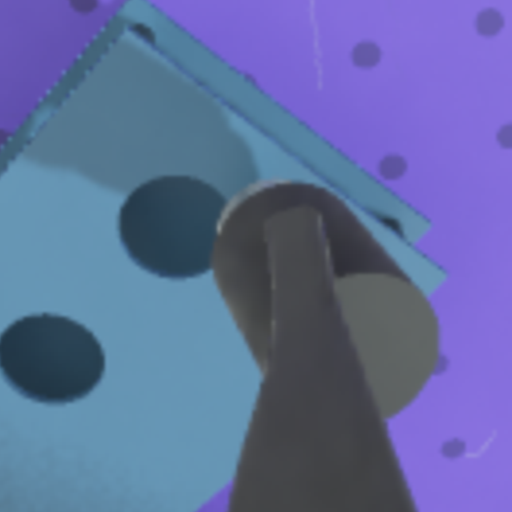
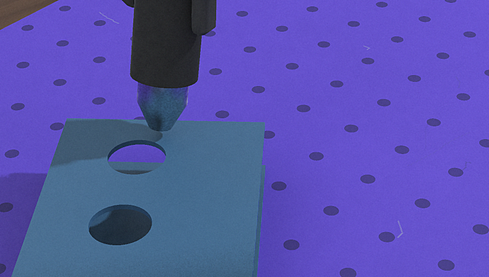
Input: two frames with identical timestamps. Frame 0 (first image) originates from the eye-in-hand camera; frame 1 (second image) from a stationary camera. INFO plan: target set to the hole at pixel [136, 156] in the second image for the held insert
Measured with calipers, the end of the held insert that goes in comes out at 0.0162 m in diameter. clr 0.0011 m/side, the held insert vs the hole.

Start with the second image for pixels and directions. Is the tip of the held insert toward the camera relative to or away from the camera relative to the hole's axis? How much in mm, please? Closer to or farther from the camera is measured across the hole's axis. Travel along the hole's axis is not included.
10.6 mm away

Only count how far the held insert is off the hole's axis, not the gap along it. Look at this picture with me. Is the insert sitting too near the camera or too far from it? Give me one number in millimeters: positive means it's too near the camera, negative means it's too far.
-10.6 mm

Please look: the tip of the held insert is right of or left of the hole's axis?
right

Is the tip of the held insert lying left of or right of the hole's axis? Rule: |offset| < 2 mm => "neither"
right

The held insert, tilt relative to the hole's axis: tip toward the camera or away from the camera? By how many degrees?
10.8° toward

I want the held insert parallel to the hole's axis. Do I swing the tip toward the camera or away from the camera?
away

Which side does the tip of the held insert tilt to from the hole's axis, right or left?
left

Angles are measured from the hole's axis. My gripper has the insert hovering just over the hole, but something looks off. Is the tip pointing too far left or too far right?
Too far left.
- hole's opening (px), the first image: (176, 228)
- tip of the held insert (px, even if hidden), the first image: (256, 208)
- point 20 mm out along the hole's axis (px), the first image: (171, 294)
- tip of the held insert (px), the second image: (160, 126)
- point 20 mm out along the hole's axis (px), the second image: (131, 103)
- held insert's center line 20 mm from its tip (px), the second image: (164, 68)
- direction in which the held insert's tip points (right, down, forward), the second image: [-0.10, 0.91, 0.40]
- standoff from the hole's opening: 3.4 mm
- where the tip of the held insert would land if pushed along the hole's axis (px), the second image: (160, 135)
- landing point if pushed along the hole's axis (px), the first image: (256, 198)
